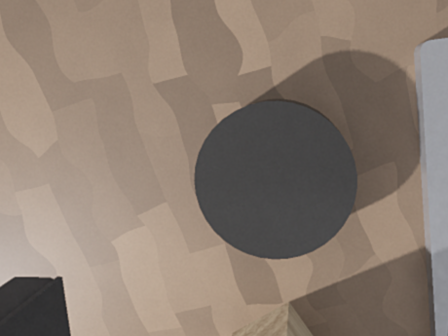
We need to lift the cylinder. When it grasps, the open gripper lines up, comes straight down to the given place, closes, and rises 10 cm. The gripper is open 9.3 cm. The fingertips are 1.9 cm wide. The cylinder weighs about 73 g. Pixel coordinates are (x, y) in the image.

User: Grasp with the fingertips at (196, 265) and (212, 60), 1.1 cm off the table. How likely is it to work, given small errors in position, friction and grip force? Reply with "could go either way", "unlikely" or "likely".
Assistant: unlikely
